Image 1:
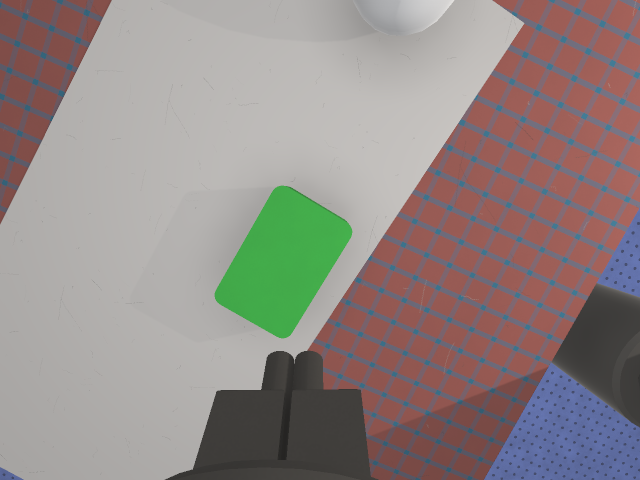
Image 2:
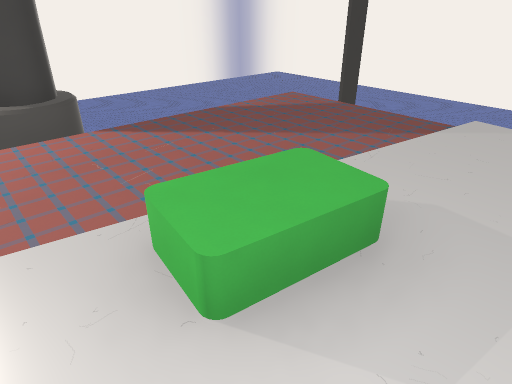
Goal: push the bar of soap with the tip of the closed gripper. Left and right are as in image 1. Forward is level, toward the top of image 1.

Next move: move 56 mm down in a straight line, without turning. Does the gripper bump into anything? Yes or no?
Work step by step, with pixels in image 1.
Path of the gripper's tip: (295, 363) to (303, 310)
Height above the table: 132 mm to 76 mm
Nothing is in the way.
Answer: No
